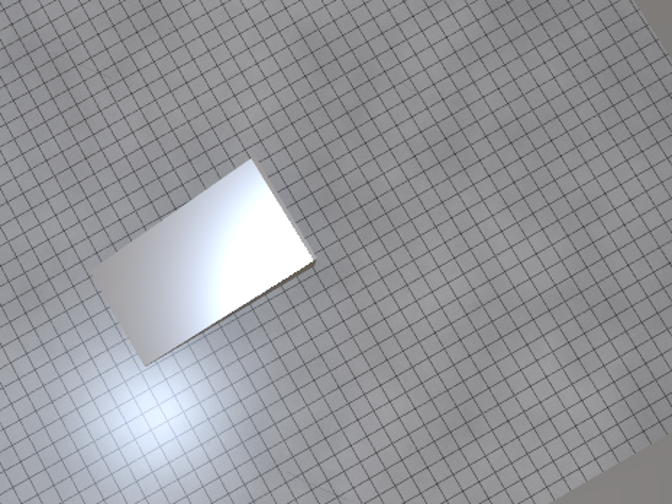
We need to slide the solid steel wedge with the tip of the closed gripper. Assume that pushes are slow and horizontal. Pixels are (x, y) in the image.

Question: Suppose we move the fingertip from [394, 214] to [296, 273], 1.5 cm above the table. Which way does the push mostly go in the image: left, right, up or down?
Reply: left

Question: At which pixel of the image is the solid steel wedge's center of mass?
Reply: [222, 252]

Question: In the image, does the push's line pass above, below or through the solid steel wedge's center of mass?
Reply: Below it

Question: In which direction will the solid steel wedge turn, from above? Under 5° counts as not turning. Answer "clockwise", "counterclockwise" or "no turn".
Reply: clockwise
